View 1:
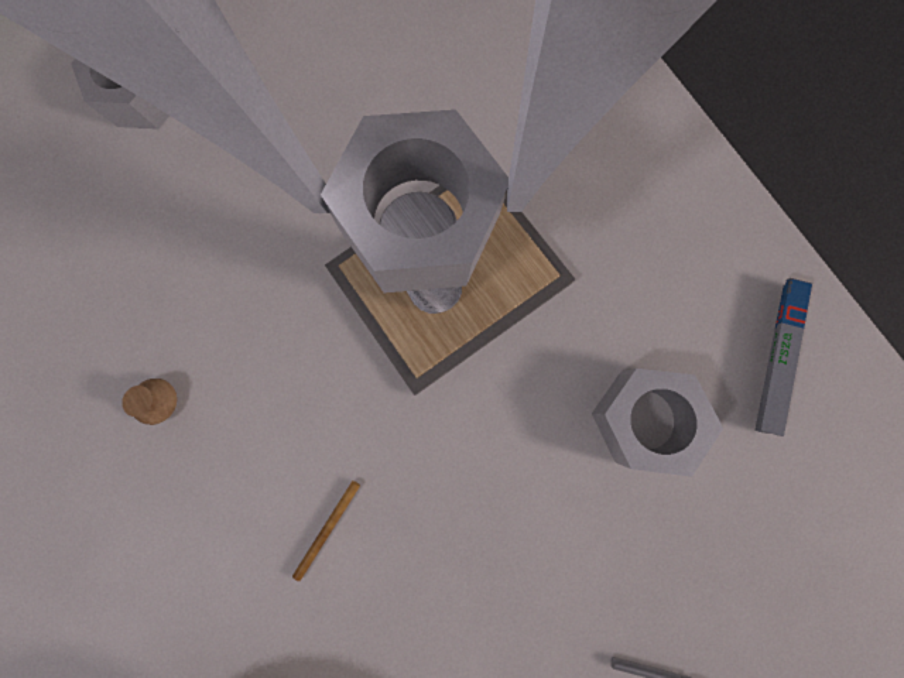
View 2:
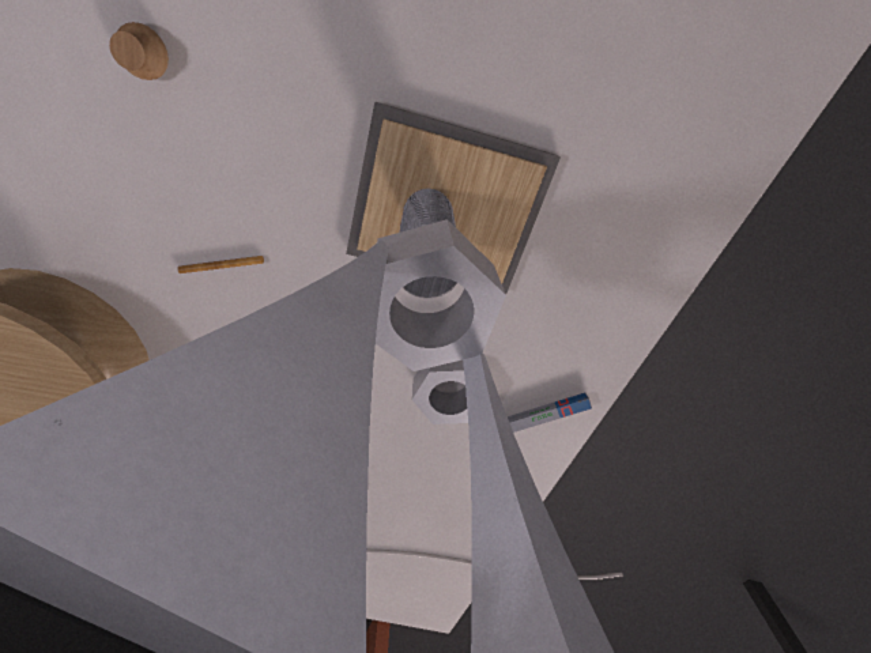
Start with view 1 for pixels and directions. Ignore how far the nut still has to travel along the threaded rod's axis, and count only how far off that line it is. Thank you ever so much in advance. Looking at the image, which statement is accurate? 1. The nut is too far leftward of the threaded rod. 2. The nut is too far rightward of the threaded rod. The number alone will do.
2
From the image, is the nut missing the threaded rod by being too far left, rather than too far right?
No
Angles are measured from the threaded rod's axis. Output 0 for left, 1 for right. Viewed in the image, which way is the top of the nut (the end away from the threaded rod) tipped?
1
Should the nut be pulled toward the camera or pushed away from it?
pushed
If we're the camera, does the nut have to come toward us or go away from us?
away from us
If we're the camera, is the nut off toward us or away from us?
toward us
